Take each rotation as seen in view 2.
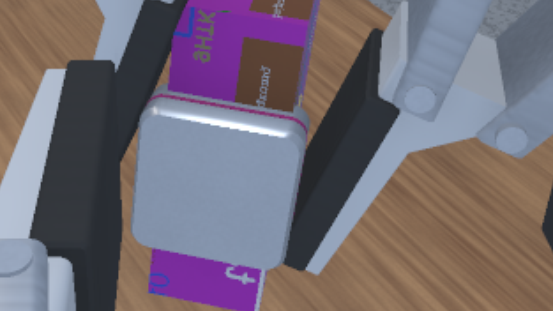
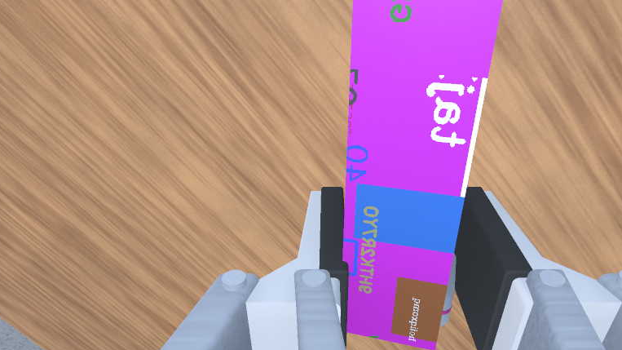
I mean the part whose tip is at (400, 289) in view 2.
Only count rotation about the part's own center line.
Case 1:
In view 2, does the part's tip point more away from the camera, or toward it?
away
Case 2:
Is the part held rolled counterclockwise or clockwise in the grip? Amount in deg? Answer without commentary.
16 degrees clockwise
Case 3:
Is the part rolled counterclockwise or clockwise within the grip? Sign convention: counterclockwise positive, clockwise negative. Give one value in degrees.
-16
